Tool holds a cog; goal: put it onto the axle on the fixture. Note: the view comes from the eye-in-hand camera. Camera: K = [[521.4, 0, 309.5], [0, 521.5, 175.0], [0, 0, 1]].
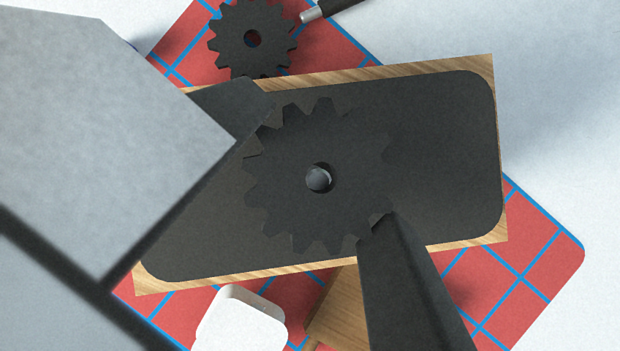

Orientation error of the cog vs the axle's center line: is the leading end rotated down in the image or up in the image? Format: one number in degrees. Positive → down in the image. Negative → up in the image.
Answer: 0.0

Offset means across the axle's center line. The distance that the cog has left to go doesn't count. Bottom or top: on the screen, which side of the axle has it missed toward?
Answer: top

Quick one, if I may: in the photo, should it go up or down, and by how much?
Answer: Down, 2.2 mm
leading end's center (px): (317, 175)
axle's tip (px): (318, 182)
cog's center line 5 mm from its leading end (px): (319, 176)
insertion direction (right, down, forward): [-0.11, -0.08, 0.99]
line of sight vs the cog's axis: 8.4 degrees
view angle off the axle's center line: 9.0 degrees
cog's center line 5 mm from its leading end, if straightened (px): (319, 176)
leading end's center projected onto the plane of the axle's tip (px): (316, 174)
